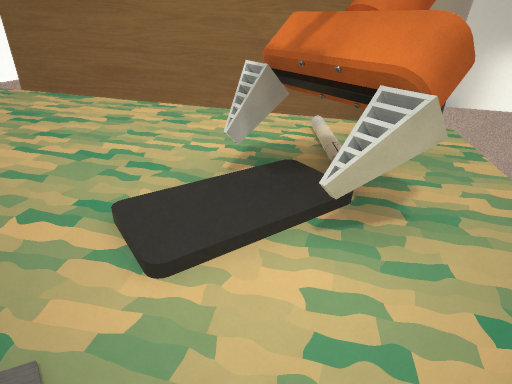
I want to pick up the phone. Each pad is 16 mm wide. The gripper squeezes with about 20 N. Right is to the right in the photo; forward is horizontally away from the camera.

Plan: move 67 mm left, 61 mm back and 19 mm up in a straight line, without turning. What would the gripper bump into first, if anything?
Nothing
